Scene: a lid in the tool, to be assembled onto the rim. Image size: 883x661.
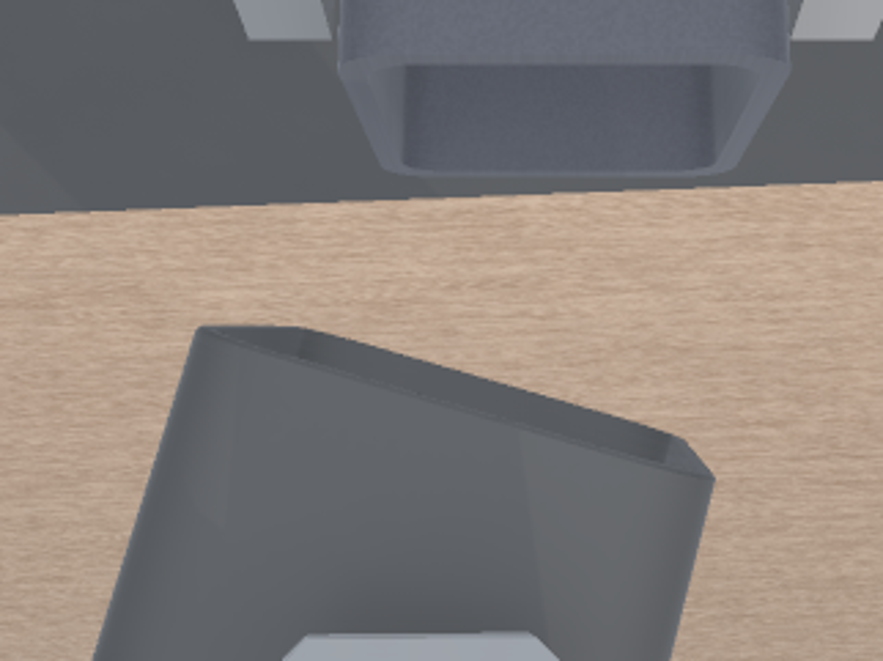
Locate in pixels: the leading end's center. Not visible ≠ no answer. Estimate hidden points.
[472, 389]
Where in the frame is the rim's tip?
[560, 125]
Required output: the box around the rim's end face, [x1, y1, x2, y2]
[329, 54, 801, 176]
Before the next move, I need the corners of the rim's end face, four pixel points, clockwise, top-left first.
[329, 54], [801, 54], [729, 176], [385, 176]
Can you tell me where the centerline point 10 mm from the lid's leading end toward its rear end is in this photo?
[439, 505]
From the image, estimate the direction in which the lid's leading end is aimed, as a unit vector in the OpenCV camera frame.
[0.27, -0.95, 0.18]
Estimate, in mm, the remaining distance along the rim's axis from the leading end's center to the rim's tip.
23 mm
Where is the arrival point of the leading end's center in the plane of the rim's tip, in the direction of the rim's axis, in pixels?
[475, 129]
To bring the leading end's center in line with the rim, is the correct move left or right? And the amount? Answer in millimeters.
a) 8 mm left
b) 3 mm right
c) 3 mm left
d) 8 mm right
d
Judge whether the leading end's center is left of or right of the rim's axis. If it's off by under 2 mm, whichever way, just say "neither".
Left
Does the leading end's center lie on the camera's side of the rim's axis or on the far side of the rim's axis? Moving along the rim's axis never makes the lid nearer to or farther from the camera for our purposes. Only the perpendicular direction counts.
Far side
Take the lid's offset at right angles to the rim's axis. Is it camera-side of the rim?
No.
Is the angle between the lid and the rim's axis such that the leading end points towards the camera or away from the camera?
Towards
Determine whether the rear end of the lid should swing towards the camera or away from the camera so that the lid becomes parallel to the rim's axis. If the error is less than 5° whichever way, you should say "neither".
Towards
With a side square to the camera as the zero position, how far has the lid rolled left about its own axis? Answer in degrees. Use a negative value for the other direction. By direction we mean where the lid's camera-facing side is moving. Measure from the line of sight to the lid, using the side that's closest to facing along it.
3.4
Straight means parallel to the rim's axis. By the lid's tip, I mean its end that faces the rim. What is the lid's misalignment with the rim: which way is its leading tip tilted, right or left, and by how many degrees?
Right, 15.6 degrees
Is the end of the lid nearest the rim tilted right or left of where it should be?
right
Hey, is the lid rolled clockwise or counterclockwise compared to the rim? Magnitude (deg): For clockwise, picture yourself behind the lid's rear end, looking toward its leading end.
1.1° counterclockwise
